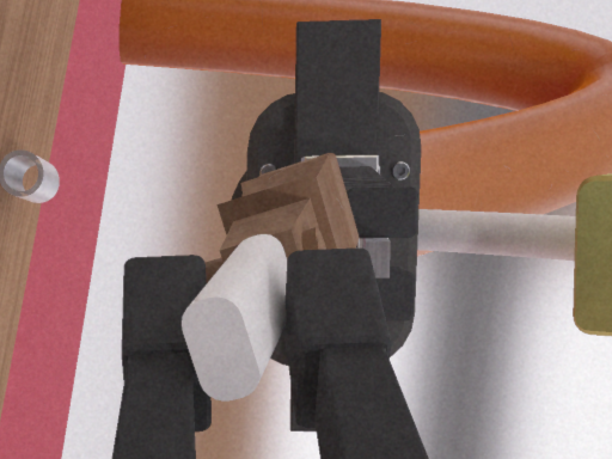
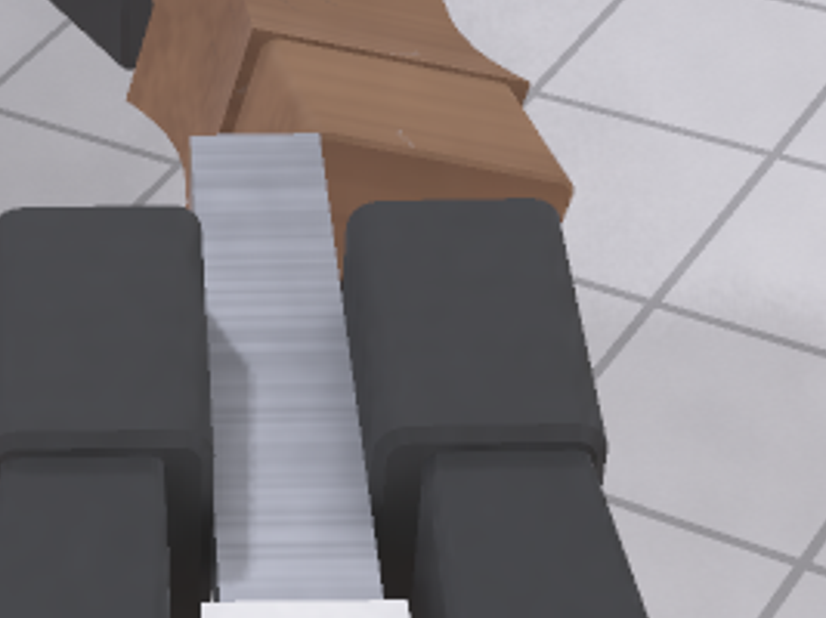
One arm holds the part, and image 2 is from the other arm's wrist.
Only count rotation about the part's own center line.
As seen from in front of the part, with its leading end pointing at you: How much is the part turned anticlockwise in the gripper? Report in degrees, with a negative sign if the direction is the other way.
-17
